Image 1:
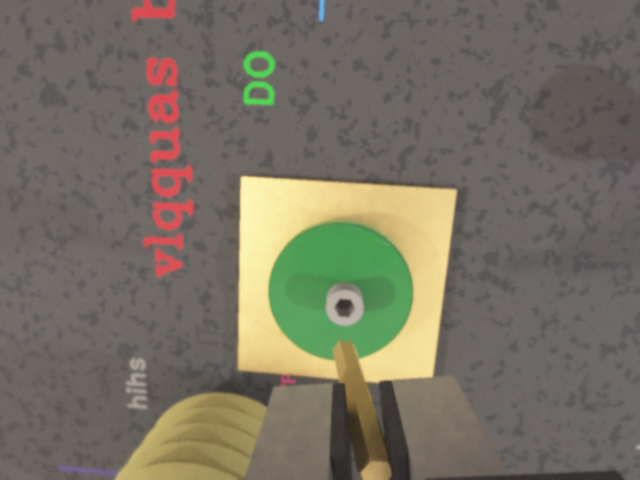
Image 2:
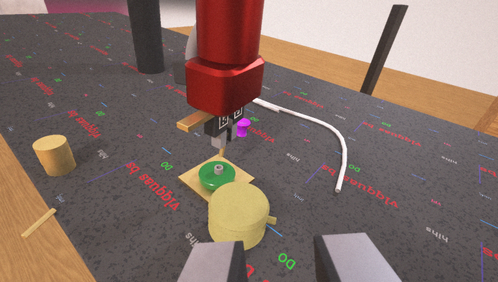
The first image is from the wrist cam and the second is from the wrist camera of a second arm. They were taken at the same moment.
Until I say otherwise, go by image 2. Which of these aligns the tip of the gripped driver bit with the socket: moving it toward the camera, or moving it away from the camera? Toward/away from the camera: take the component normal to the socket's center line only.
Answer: Away
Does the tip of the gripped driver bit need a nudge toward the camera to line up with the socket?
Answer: No
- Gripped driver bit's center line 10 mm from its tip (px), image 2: (222, 148)
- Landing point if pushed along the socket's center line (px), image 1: (343, 316)
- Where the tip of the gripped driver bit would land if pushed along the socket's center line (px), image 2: (220, 168)
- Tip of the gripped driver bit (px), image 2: (220, 155)
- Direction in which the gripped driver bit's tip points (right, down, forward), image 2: [-0.24, 0.84, 0.49]
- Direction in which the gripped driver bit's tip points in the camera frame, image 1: [-0.08, -0.25, 0.96]
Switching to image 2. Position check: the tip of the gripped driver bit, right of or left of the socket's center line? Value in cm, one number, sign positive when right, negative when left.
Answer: 0.18
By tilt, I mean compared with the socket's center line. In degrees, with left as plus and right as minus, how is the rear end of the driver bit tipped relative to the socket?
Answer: -8.6°
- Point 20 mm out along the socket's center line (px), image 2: (219, 154)
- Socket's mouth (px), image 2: (218, 167)
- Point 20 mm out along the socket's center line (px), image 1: (345, 339)
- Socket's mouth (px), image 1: (344, 308)
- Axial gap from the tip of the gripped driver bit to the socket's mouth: 1.96 cm
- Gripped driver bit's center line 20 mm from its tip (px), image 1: (360, 410)
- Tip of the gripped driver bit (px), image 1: (344, 349)
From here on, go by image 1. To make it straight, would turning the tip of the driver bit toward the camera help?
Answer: No
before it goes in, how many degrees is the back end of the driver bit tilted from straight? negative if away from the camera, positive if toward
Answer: -4.5°
